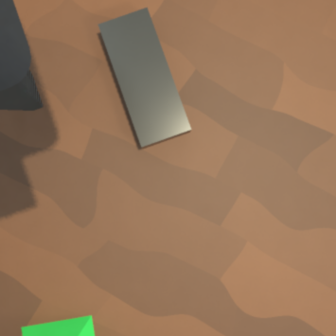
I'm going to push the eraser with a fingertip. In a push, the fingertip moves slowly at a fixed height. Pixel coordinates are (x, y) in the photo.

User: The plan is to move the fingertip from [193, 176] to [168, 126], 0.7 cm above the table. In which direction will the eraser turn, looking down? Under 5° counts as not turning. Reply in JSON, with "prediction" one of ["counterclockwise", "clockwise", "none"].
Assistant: {"prediction": "none"}
